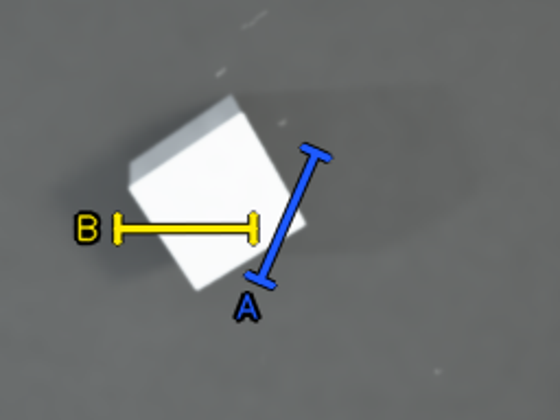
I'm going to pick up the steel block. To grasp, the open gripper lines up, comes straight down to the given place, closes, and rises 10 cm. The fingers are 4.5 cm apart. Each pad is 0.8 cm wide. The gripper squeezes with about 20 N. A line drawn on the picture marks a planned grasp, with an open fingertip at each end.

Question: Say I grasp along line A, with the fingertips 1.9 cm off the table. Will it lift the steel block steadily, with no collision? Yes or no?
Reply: No
